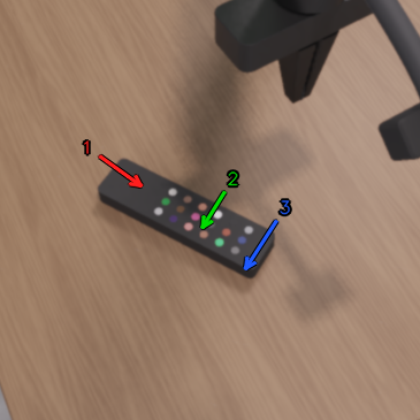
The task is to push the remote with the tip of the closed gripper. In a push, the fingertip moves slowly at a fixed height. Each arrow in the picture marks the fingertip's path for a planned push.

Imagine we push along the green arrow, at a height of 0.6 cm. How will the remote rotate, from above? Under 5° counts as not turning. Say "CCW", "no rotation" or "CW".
CW
